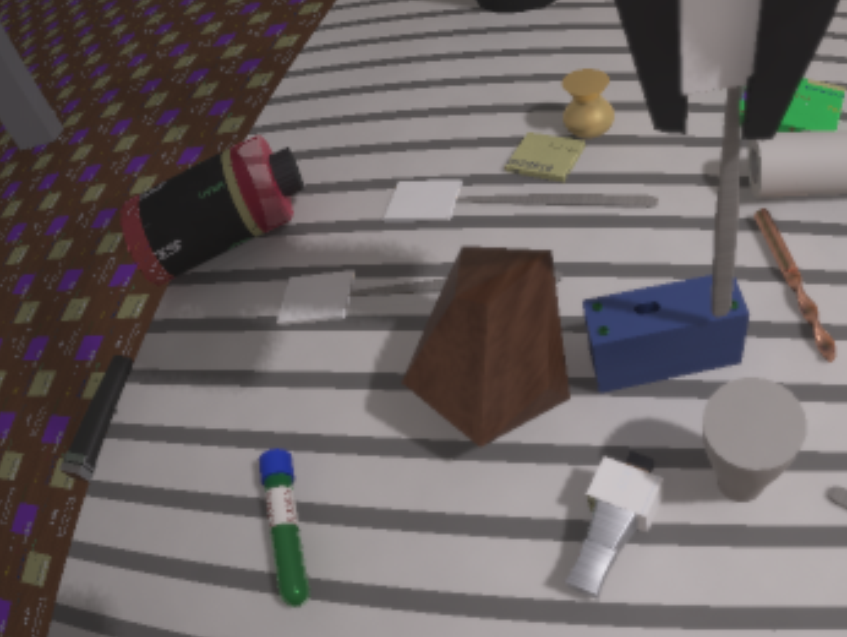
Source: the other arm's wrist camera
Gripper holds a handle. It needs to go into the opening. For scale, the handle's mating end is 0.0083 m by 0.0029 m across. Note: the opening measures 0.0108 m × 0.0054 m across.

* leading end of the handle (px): [720, 314]
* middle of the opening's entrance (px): [647, 308]
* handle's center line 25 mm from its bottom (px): [723, 275]
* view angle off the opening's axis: 37.5°
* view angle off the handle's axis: 35.1°
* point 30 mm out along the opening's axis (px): [646, 259]
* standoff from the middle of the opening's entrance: 7.2 mm
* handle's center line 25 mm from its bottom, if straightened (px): [724, 274]
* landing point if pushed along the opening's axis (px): [719, 325]
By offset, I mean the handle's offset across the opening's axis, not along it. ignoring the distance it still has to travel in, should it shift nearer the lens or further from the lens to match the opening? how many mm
further from the lens, 7.4 mm
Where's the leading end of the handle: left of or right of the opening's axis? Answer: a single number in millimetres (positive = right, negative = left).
29.4
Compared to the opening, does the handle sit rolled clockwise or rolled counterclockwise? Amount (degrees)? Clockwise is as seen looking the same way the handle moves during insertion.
Can't tell exactly from this view: somewhere between 28.0° clockwise and 8.0° counterclockwise. A closer look or another angle would help.
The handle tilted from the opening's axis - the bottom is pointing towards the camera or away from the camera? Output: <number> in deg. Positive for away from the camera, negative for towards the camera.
1.9
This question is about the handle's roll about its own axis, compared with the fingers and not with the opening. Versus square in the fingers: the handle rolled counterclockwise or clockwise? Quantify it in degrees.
Hard to tell from this view: somewhere between 2.0° counterclockwise and 38.0° counterclockwise. A closer look or another angle would help.
